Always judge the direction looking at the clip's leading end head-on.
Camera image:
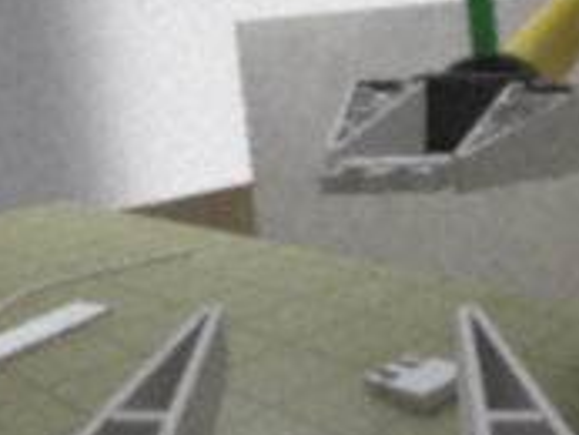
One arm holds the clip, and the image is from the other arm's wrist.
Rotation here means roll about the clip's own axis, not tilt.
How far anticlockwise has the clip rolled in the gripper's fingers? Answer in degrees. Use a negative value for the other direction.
4
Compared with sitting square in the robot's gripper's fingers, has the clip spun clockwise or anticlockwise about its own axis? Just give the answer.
anticlockwise
